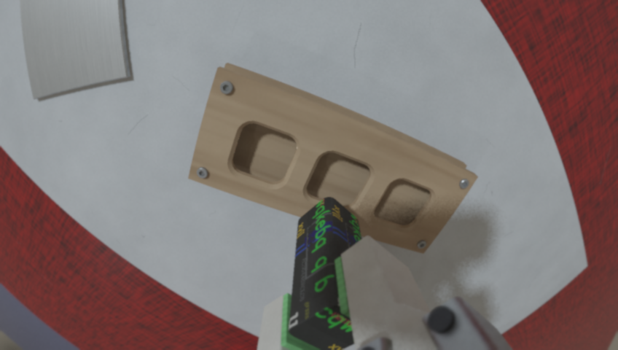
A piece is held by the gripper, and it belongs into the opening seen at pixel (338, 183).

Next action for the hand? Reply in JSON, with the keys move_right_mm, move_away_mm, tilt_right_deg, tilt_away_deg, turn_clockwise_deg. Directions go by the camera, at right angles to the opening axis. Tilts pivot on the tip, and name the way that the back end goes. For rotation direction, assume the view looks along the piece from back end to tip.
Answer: {"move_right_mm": 6.4, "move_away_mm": -10.9, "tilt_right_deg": 2, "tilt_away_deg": 1, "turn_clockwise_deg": -22}
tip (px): [328, 222]
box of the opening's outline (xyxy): [302, 150, 375, 213]
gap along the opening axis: 9 mm
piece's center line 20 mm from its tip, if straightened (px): [332, 258]
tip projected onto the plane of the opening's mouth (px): [326, 208]
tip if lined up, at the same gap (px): [341, 196]
